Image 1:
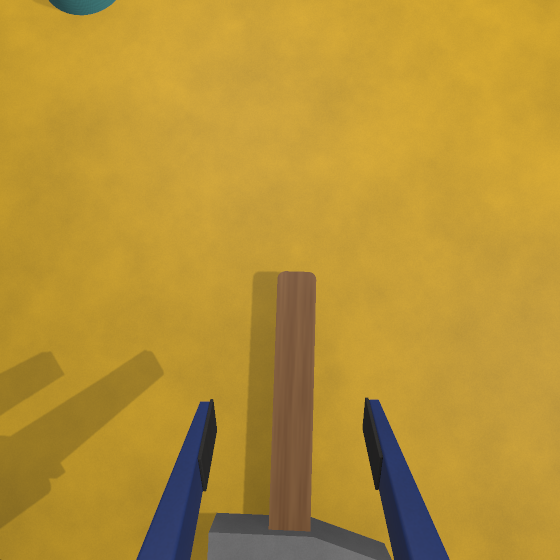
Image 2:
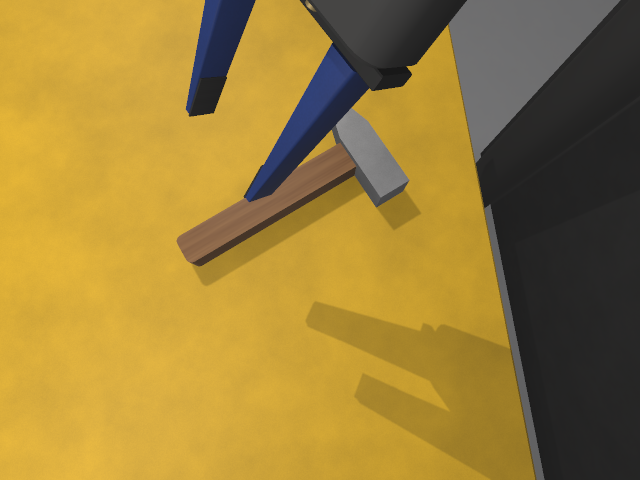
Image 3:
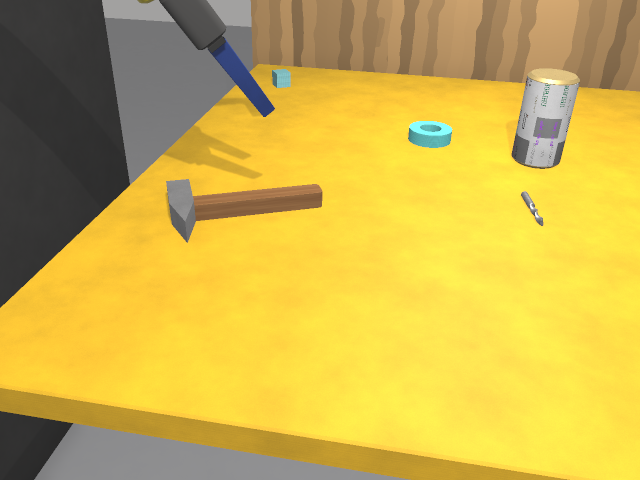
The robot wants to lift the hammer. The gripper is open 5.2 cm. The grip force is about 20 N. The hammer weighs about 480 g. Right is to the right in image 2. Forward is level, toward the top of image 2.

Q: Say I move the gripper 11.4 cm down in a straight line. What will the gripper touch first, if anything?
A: Nothing
